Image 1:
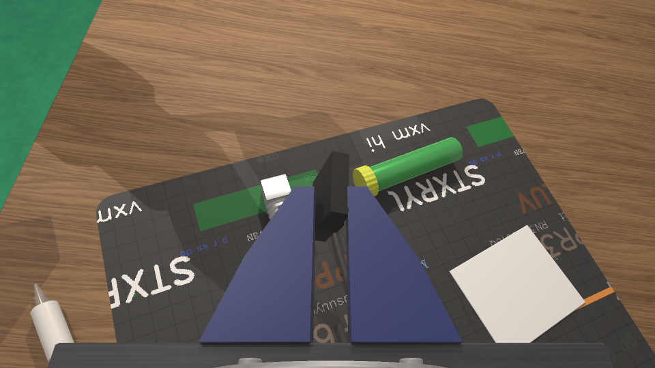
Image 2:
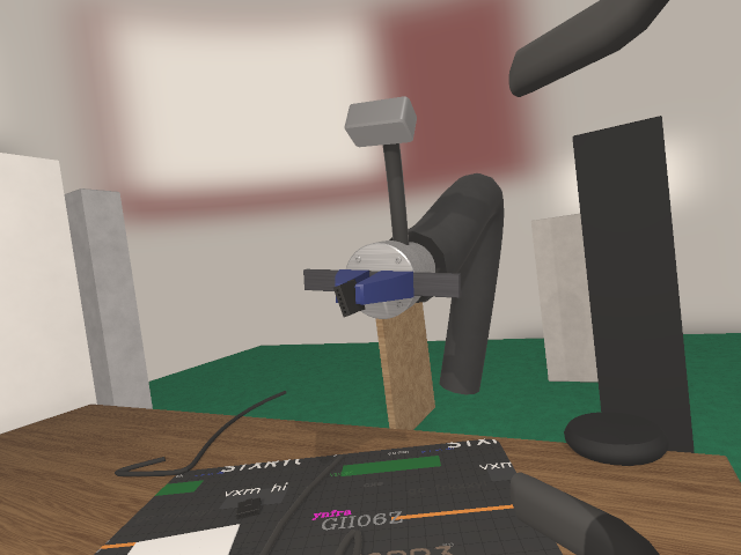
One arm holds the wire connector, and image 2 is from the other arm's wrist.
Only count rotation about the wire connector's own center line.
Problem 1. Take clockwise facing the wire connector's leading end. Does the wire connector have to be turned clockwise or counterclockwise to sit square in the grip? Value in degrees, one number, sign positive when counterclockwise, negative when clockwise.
-19
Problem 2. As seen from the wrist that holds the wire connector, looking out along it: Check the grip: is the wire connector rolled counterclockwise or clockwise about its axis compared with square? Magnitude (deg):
19 degrees clockwise
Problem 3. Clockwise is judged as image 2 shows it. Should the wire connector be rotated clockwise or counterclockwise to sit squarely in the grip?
Clockwise
